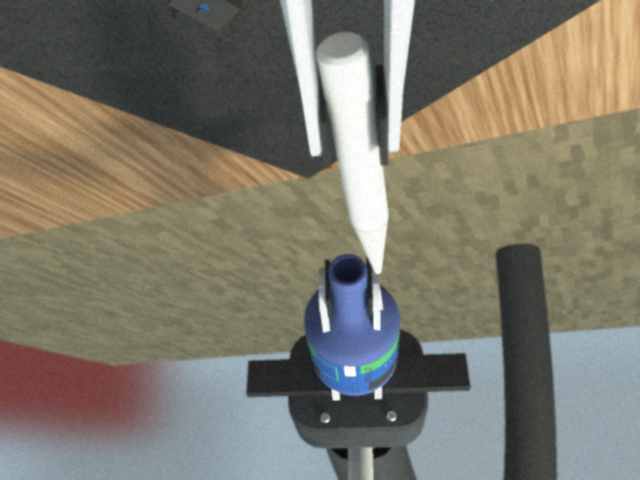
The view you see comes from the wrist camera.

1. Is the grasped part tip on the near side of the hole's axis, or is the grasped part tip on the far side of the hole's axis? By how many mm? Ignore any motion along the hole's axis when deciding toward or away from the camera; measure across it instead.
near side, 13 mm
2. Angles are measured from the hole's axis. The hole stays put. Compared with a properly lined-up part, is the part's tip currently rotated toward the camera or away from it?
The tip is rotated 3° toward the camera.
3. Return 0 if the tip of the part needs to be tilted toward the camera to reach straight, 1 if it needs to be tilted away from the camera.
1
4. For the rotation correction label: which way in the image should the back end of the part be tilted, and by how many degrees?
Right, 5°
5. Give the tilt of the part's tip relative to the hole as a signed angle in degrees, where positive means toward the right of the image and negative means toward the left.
+5°
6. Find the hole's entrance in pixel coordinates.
(347, 269)
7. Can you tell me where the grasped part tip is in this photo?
(377, 270)
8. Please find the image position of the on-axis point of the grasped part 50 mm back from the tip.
(360, 164)
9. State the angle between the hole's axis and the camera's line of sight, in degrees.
30 deg
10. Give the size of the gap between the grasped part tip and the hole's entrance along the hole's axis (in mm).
22 mm
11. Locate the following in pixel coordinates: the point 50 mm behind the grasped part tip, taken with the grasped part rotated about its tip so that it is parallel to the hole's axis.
(377, 171)
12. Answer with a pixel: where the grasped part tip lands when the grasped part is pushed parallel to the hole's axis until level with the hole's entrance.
(377, 301)
